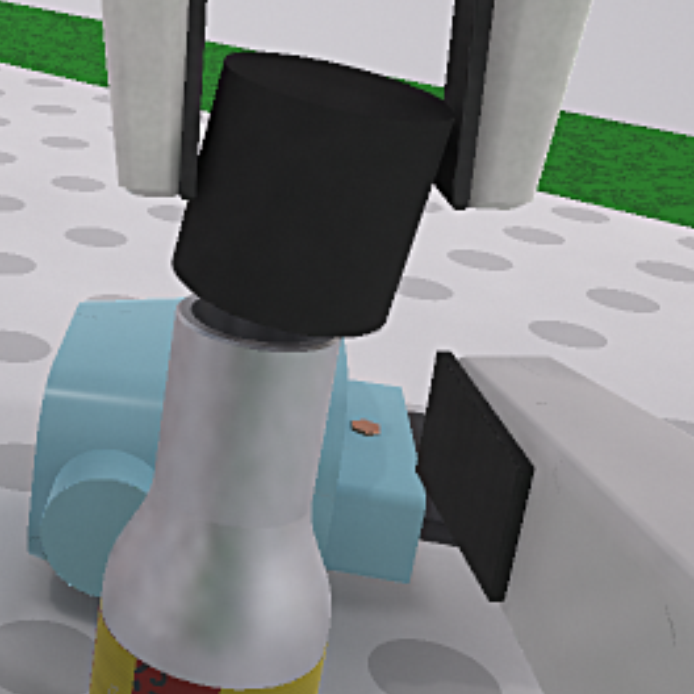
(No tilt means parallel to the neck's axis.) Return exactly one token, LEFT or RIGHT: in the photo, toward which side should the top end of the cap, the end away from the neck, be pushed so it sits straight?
LEFT
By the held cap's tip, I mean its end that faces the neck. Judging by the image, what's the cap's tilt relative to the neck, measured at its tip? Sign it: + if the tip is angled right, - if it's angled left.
-7°
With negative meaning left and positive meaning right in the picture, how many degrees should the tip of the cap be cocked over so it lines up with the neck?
7°
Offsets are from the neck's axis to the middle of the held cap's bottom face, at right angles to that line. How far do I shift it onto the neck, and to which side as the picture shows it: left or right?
1 mm to the left
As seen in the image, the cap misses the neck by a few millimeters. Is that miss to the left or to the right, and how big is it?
To the right, 1 mm
